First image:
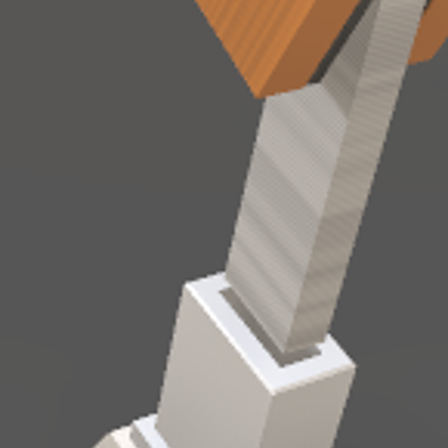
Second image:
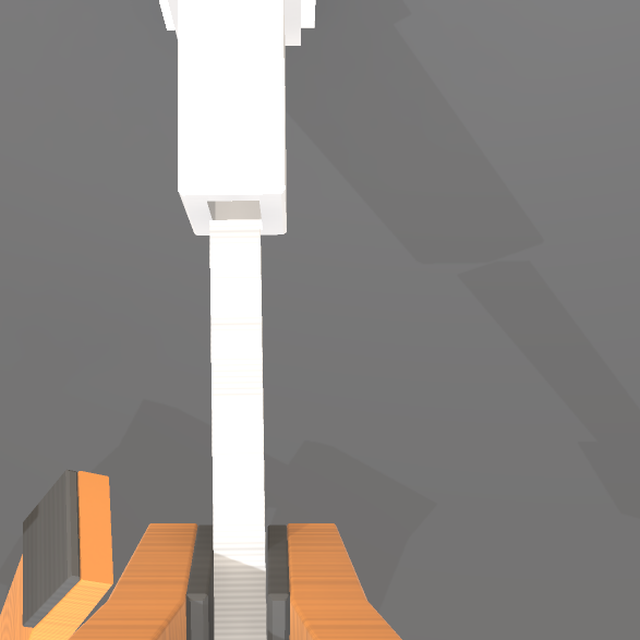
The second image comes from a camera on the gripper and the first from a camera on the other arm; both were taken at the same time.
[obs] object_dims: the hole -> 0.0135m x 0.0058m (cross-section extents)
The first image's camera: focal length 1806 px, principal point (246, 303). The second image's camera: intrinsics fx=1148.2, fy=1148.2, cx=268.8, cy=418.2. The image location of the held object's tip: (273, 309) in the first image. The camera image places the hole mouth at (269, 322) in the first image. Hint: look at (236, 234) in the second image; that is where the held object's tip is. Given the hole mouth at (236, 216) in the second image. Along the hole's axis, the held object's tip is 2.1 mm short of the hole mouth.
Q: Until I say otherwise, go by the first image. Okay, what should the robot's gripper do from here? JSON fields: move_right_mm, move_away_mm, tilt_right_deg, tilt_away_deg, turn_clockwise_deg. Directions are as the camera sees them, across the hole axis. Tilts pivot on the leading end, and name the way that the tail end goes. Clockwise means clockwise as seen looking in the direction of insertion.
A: {"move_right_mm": -0.1, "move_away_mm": 0.0, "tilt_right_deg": 0, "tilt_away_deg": 0, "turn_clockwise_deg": -1}
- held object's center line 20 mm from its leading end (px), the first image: (309, 174)
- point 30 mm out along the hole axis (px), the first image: (322, 116)
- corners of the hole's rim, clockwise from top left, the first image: (218, 291), (259, 278), (322, 354), (280, 368)
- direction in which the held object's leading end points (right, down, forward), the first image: [-0.18, 0.72, 0.67]
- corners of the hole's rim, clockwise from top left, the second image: (206, 201), (259, 200), (262, 230), (215, 230)
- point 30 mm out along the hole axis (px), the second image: (237, 473)
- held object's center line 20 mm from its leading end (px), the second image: (238, 404)
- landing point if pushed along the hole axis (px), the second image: (236, 216)
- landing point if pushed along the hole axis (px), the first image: (270, 322)
